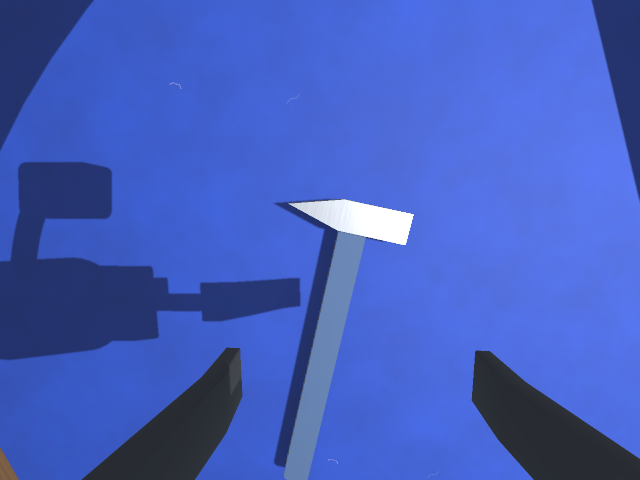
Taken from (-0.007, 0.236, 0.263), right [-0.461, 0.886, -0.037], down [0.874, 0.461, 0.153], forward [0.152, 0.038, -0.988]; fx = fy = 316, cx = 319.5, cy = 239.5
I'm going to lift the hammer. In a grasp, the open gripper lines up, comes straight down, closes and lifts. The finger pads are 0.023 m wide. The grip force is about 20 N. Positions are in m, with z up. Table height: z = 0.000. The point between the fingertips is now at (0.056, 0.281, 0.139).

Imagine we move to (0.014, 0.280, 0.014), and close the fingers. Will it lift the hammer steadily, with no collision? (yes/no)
yes

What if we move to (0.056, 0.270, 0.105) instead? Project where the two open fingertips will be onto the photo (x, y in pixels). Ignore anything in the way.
(240, 326) and (425, 328)

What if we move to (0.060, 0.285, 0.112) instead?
(259, 351) and (452, 353)
